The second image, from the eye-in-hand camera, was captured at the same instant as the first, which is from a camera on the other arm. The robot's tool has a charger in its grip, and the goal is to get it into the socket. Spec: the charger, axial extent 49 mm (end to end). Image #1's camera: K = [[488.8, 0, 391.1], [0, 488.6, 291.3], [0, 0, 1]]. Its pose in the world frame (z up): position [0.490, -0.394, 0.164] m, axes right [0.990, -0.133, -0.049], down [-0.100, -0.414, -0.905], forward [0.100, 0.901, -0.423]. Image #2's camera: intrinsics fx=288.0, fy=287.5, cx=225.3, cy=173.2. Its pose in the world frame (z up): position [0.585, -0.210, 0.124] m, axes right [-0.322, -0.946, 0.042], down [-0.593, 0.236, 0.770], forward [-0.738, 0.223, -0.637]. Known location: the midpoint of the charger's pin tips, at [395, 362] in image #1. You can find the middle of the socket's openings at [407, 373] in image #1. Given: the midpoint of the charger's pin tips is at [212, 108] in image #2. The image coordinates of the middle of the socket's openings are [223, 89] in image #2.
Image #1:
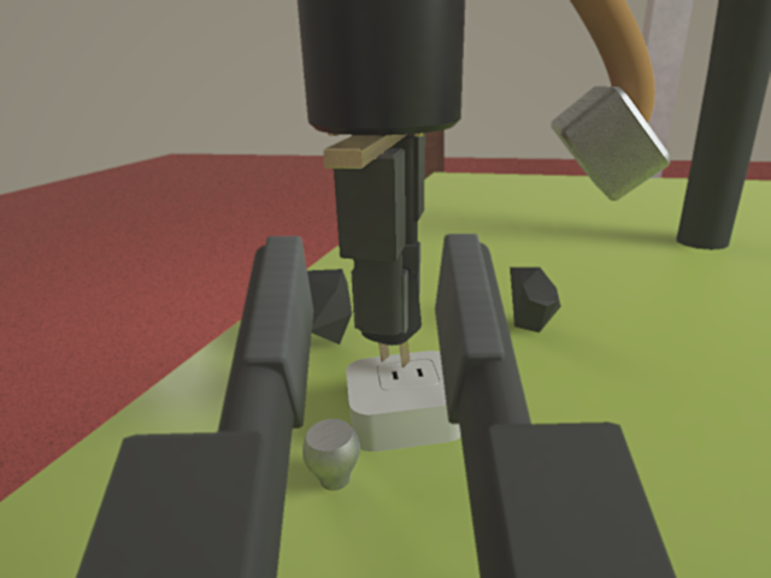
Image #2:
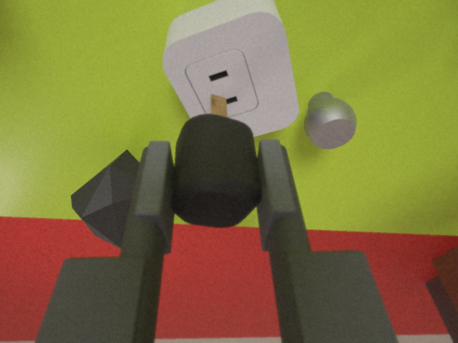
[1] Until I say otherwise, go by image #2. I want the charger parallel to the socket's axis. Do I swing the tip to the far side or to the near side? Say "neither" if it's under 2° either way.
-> Far side
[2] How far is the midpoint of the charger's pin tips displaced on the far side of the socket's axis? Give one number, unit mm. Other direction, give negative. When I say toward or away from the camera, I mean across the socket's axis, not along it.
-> 7
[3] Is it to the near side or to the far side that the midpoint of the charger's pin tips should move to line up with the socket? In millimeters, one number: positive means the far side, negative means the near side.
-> -7
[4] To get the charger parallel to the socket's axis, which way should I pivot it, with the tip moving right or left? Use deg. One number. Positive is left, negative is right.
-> -1
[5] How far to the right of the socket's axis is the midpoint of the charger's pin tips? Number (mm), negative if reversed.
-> -5
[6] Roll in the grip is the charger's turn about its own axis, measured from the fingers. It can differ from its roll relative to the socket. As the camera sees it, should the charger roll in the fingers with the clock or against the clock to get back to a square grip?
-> against the clock
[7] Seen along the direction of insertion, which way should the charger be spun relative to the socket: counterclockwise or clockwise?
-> It should be spun counterclockwise.
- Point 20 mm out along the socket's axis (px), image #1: [406, 339]
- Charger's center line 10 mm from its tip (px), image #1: [393, 345]
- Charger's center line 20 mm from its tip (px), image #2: [214, 143]
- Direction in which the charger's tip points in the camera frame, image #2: [-0.05, -0.80, 0.59]
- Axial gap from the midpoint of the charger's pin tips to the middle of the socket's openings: 3 mm
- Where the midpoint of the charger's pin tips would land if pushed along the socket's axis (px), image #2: [212, 103]
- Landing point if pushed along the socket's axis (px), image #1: [395, 367]
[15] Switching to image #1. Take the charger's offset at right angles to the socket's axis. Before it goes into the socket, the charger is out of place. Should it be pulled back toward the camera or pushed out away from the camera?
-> Pulled back
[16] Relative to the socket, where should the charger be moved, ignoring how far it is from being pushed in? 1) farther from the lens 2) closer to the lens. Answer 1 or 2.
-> 2
